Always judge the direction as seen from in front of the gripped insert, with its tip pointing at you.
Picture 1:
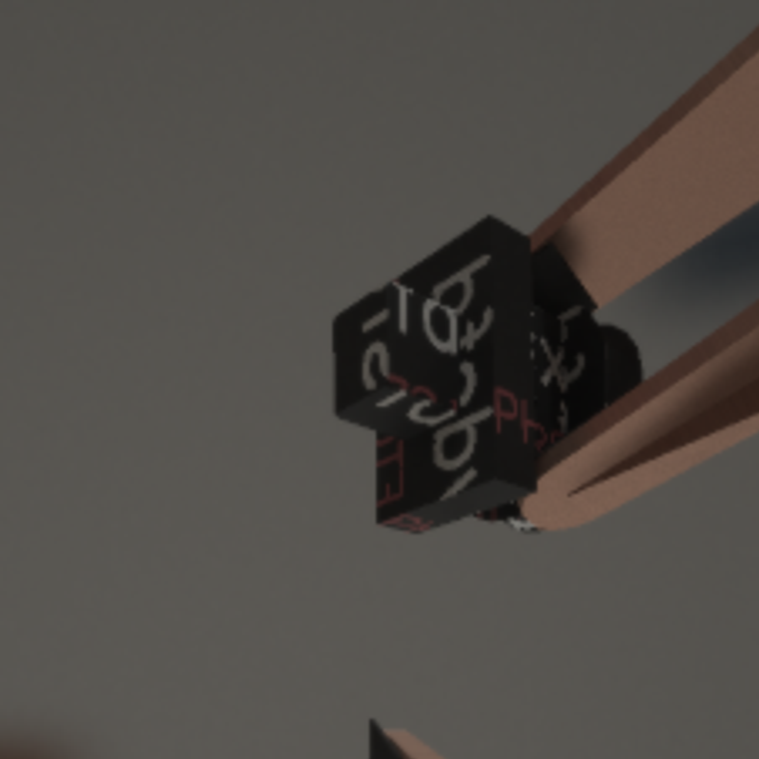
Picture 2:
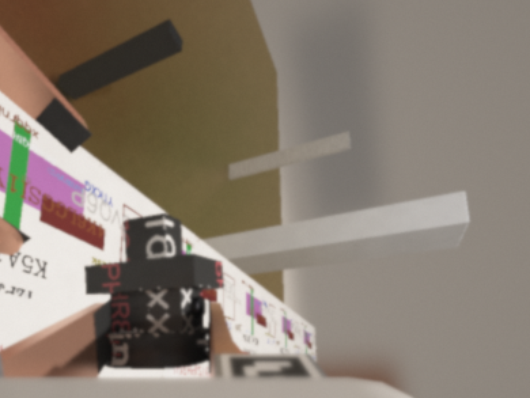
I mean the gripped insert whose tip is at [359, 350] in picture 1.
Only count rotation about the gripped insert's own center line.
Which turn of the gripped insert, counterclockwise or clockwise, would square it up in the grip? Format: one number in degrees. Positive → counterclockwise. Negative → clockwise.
23
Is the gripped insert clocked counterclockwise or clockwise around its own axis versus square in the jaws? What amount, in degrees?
clockwise, 23 degrees
